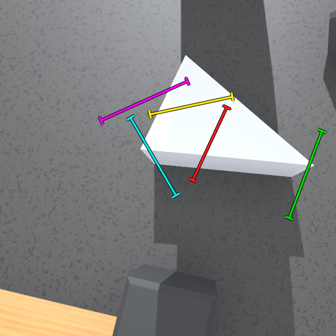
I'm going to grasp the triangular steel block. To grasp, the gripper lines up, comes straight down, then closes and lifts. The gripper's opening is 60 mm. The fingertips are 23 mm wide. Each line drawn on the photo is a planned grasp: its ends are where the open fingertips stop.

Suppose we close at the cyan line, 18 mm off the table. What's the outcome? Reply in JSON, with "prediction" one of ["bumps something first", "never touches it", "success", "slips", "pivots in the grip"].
{"prediction": "slips"}
